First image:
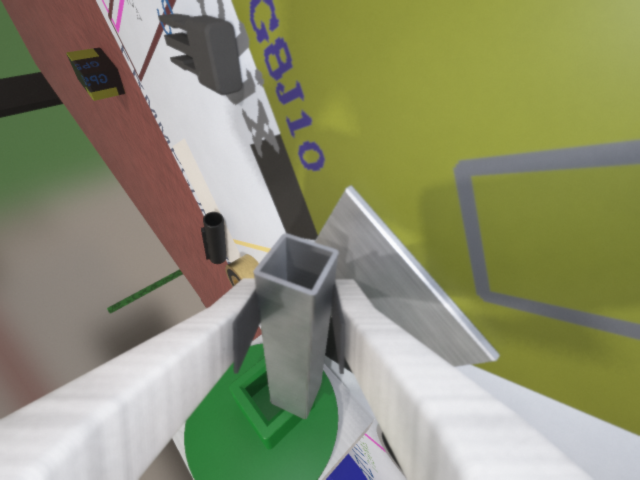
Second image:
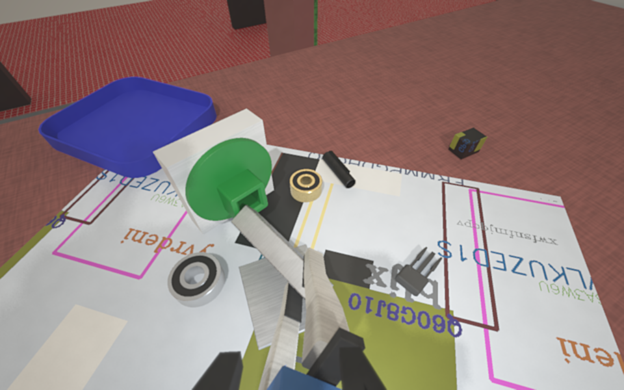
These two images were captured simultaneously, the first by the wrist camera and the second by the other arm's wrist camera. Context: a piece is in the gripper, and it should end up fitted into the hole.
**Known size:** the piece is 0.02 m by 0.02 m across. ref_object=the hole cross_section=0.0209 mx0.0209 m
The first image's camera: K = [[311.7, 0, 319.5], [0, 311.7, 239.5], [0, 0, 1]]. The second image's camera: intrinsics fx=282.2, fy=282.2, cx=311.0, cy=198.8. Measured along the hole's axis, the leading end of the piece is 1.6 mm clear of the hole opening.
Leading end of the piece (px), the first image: (296, 391)
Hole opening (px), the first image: (272, 388)
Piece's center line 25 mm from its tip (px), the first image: (296, 369)
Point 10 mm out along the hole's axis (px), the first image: (271, 381)
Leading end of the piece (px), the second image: (244, 216)
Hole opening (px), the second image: (251, 203)
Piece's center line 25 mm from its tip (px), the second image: (261, 234)
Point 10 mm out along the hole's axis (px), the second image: (257, 210)
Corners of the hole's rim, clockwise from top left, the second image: (238, 202), (258, 190), (262, 205), (243, 217)
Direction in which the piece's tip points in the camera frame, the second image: [-0.70, -0.58, 0.42]
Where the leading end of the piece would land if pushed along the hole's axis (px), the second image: (243, 215)
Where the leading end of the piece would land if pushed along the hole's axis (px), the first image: (296, 393)
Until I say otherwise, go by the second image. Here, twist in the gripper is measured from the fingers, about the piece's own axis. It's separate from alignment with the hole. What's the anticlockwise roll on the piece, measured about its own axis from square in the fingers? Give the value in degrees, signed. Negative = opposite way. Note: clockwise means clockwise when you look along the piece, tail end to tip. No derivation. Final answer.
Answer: -23
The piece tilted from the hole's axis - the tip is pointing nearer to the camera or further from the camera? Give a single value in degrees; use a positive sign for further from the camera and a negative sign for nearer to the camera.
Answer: -3
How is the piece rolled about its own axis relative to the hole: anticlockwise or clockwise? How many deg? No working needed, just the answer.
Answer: Anticlockwise, 25 degrees
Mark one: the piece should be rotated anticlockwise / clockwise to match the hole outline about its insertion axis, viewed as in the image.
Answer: clockwise
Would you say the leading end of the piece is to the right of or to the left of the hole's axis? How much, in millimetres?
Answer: Left, 11.9 mm
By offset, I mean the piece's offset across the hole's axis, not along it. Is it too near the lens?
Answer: No
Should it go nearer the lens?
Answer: Yes
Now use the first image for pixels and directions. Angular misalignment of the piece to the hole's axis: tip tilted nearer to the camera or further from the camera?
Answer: Nearer
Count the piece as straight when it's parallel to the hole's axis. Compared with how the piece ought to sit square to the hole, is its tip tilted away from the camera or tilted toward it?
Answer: Toward it
